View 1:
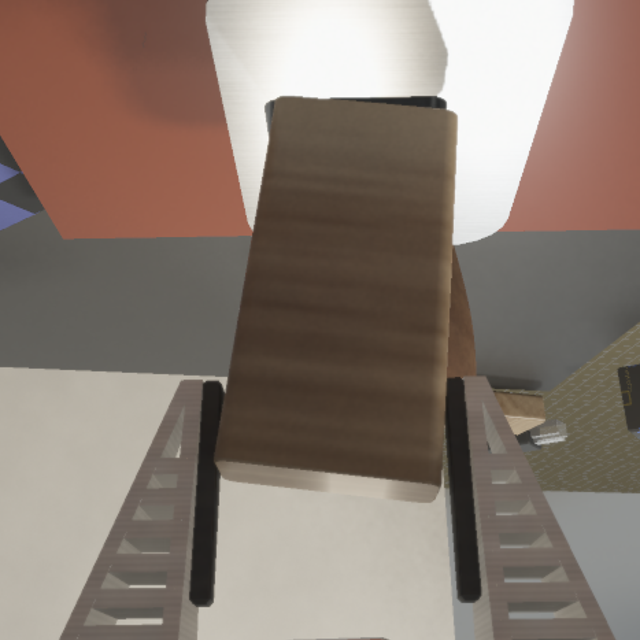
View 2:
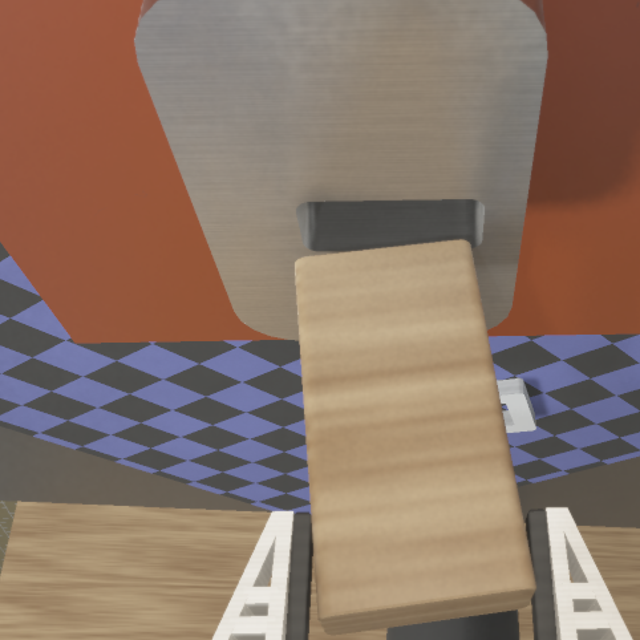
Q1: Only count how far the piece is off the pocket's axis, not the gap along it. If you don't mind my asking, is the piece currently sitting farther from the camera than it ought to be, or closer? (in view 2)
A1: farther
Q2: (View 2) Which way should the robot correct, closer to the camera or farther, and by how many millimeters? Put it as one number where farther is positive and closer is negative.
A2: -6 mm
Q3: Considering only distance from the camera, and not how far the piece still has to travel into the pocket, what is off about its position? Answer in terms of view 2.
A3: It is too far from the camera
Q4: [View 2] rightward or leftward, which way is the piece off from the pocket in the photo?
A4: leftward
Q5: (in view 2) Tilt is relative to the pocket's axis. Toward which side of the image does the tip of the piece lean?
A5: Left
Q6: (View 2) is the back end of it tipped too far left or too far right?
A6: right
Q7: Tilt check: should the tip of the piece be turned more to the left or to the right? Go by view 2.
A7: right
